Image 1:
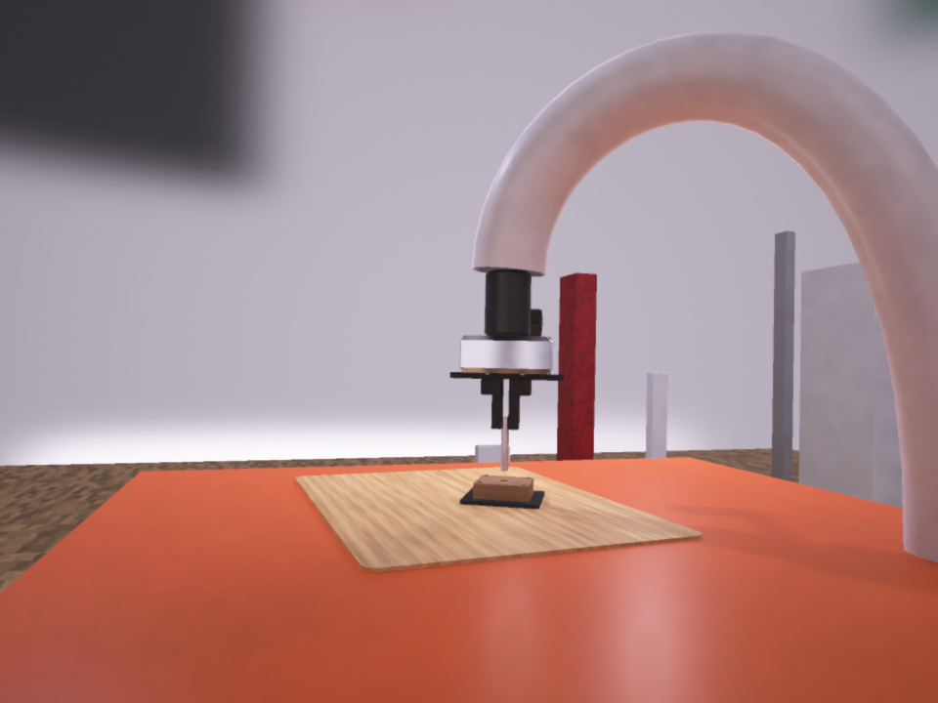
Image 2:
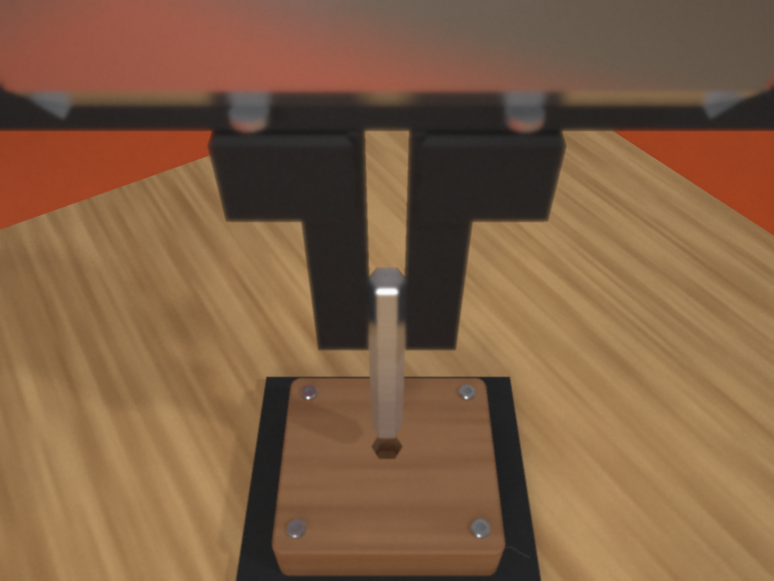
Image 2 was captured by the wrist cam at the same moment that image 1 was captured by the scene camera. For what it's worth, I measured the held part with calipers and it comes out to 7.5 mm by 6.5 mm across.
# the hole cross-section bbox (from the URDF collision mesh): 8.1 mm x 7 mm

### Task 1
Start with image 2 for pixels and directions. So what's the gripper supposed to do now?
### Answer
It's lined up and straight, so slide it straight in.
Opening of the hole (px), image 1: (504, 480)
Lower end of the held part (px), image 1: (504, 470)
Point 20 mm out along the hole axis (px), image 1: (504, 460)
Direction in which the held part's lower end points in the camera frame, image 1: [-0.02, 1.00, -0.02]
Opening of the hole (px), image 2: (386, 446)
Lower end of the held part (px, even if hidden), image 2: (386, 427)
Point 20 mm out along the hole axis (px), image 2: (386, 404)
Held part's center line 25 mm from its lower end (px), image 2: (386, 367)
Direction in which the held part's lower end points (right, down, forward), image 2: [0.00, 0.67, 0.74]
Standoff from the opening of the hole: 10.0 mm
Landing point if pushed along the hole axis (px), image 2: (386, 447)
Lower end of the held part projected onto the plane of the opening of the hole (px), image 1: (504, 480)
